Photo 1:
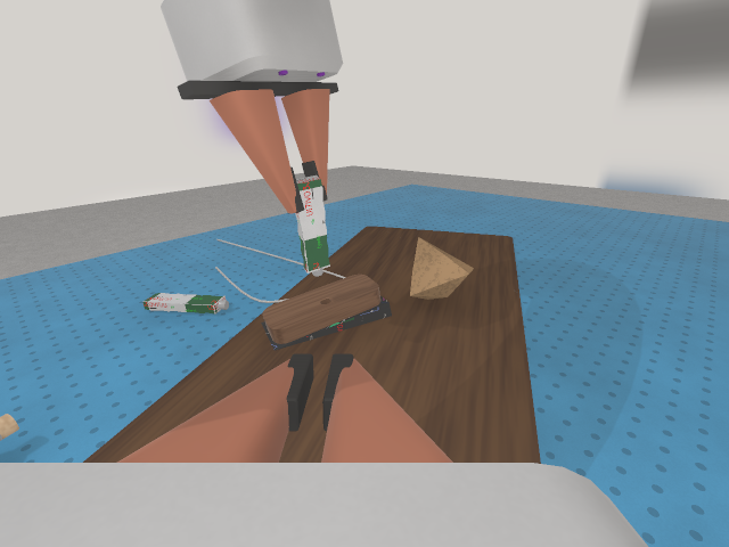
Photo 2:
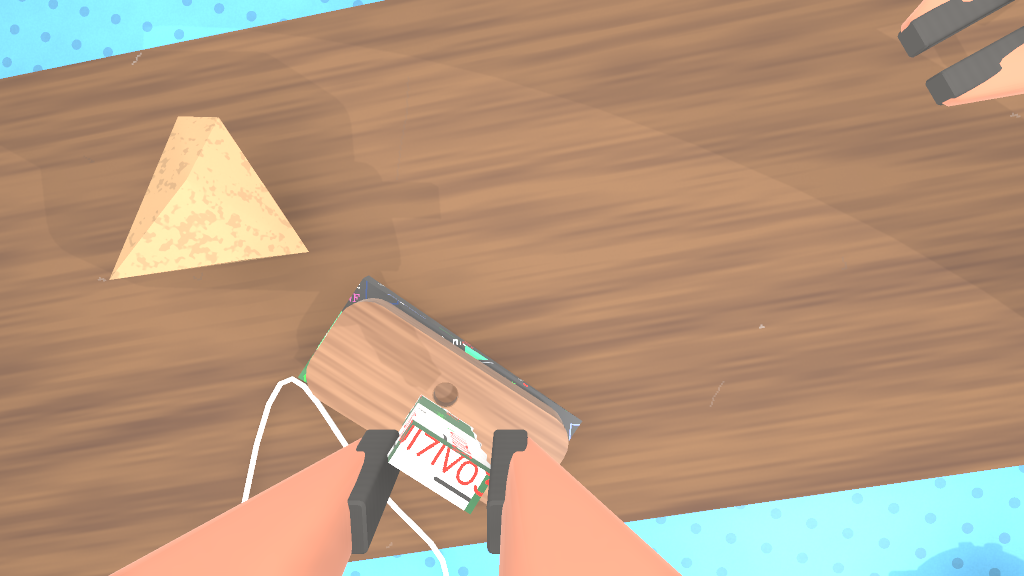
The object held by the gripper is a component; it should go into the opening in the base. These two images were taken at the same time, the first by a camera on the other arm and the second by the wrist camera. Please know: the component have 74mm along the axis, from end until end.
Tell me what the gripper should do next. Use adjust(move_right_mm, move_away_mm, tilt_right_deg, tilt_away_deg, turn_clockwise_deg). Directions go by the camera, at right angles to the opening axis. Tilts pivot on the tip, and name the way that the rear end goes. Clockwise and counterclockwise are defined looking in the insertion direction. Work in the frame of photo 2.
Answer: adjust(-0.4, -1.4, -2, 12, 0)

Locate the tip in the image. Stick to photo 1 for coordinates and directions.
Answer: x=317, y=273

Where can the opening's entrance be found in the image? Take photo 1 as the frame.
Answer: x=325, y=301

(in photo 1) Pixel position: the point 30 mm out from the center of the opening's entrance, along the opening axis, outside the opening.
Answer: x=317, y=267

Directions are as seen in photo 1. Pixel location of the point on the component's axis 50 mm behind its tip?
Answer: x=310, y=213

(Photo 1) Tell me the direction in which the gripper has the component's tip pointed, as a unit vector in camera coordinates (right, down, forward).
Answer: [0.02, 0.81, 0.59]

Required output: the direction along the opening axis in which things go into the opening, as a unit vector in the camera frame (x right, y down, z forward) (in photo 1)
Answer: [0.14, 0.88, 0.45]

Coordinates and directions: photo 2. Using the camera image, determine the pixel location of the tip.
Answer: x=439, y=421

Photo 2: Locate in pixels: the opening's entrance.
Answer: x=445, y=395

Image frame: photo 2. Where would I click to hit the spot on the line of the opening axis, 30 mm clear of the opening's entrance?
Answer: x=438, y=421

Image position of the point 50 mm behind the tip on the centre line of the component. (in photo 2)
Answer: x=440, y=447

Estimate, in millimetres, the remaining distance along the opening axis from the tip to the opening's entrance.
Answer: 25 mm

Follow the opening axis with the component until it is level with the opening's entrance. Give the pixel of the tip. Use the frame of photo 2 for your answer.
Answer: x=445, y=399

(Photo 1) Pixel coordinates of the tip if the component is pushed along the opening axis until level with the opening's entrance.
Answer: x=324, y=300
